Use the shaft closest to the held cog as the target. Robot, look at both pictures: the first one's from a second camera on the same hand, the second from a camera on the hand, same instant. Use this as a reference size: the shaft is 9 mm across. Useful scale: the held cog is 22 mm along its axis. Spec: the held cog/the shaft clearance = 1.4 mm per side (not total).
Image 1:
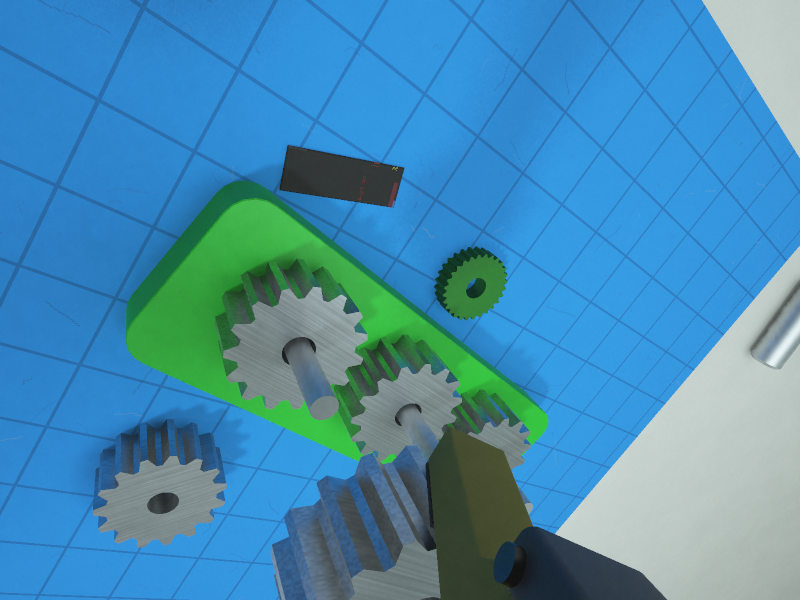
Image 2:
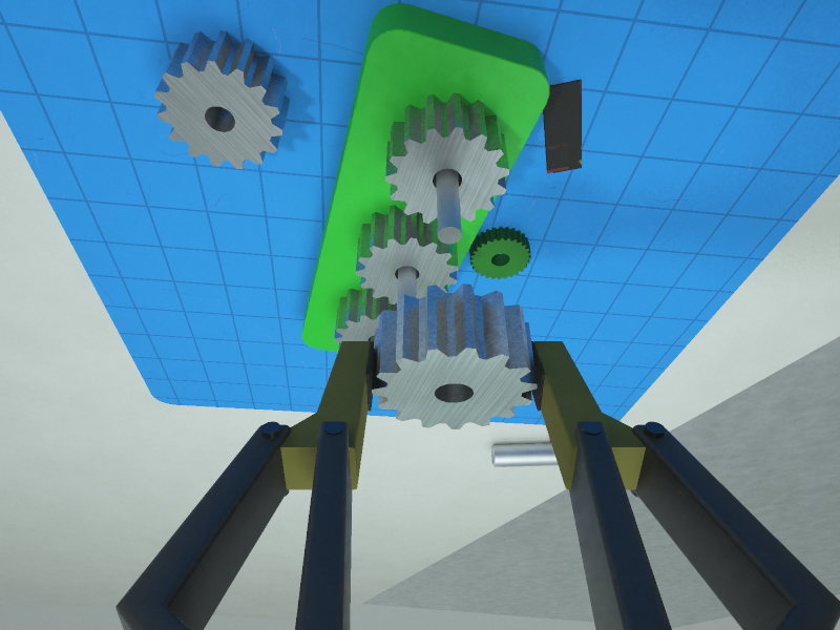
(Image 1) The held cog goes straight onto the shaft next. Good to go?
Yes. It's lined up and straight, so push it straight on.
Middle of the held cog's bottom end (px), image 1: (377, 528)
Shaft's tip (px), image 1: (324, 408)
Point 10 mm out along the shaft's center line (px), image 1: (334, 430)
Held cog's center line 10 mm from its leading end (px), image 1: (394, 564)
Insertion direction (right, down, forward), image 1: [-0.39, -0.47, 0.79]
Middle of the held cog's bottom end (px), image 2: (451, 332)
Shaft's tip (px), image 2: (449, 235)
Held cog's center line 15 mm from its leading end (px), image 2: (453, 372)
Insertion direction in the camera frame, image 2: [0.00, -0.81, 0.59]
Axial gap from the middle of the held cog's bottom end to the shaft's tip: 44 mm
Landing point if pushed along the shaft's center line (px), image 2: (447, 236)
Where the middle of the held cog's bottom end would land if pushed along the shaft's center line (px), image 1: (324, 410)
